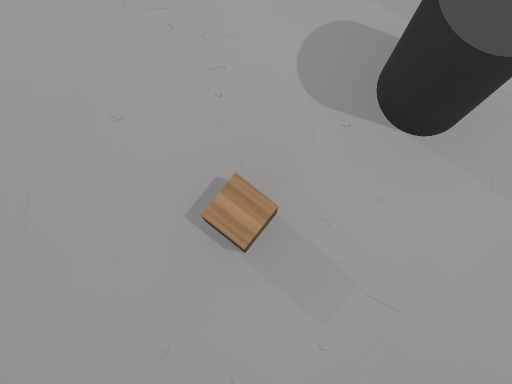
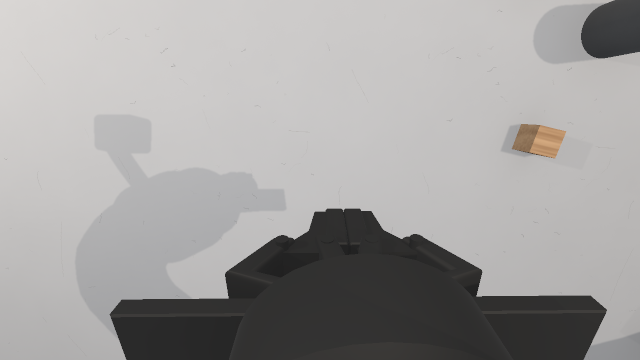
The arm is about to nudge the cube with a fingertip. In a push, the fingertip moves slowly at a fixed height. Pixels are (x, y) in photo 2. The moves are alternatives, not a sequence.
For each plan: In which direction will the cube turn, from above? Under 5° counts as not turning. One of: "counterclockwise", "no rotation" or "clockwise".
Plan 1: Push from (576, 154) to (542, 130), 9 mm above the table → counterclockwise
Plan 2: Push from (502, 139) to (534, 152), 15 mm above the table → counterclockwise
